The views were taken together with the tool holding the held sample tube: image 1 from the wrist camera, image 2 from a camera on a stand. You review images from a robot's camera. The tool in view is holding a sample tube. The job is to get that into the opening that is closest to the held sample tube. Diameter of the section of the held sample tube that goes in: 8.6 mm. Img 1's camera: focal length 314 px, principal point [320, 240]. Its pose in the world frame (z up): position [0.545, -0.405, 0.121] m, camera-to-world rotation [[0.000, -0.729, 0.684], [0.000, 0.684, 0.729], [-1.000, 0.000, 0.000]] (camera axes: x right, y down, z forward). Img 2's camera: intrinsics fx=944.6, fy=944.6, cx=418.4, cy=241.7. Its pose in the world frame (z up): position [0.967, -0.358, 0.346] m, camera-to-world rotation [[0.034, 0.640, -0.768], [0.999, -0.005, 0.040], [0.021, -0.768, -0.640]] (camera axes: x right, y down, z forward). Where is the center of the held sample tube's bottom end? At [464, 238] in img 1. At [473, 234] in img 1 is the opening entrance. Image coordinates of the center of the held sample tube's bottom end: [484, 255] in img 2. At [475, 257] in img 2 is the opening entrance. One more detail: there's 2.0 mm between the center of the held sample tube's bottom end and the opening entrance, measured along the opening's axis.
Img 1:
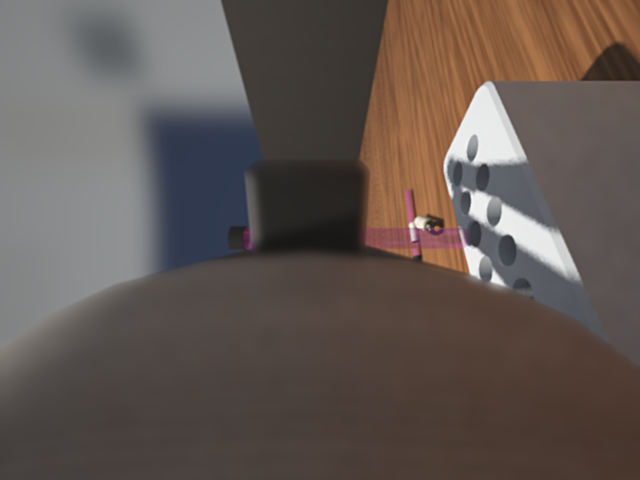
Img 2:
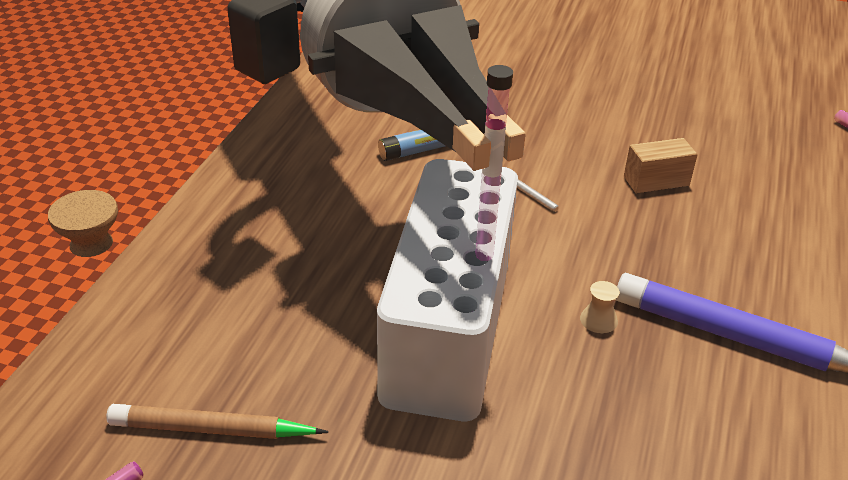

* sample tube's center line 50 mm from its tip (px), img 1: [344, 238]
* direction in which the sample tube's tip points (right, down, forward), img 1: [1.00, 0.00, 0.00]
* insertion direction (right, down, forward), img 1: [1.00, 0.00, 0.00]
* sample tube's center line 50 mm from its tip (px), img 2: [492, 167]
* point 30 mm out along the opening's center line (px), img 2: [480, 206]
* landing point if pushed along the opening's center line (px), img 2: [484, 259]
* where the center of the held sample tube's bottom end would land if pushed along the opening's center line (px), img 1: [469, 238]

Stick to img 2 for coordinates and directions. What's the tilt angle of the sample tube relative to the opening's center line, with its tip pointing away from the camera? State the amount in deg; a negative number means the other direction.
0

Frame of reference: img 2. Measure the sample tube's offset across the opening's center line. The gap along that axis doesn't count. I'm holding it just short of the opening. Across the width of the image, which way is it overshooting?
To the right.

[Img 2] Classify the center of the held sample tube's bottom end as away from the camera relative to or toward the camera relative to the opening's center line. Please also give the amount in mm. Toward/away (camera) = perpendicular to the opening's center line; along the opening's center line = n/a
toward, 0.7 mm

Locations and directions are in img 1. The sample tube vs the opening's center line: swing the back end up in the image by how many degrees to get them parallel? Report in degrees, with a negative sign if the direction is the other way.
0
